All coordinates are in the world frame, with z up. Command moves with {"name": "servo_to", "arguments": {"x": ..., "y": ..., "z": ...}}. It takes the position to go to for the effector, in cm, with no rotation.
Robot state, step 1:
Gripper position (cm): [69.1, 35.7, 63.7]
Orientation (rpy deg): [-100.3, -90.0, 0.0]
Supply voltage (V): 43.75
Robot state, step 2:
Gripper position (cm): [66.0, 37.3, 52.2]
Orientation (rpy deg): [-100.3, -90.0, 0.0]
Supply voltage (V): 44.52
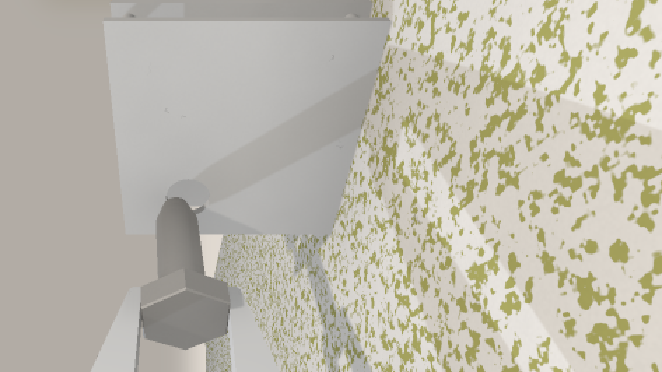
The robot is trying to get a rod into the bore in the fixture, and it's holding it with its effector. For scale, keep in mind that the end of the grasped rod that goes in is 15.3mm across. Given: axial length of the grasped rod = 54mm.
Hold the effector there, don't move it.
{"name": "servo_to", "arguments": {"x": 66.0, "y": 37.3, "z": 52.2}}

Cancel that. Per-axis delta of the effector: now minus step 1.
[-3.1, 1.6, -11.5]
